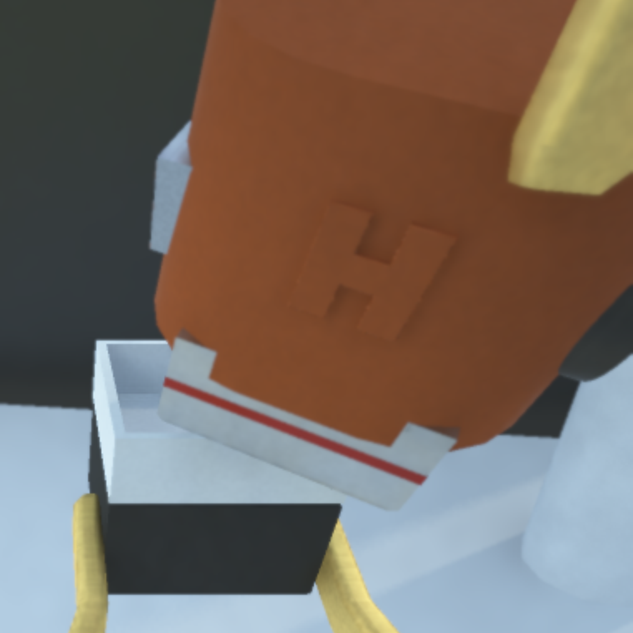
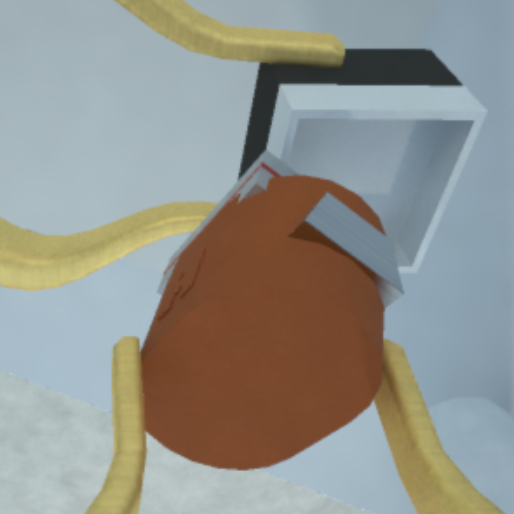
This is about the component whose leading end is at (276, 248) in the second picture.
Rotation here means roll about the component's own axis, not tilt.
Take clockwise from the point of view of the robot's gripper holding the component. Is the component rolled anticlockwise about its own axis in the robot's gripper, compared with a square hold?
no
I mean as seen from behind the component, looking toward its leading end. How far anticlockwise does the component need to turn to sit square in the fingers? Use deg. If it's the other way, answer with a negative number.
+29
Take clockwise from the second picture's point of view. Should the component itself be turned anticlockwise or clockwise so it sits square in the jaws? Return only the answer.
anticlockwise
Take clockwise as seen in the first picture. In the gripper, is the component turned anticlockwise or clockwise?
clockwise
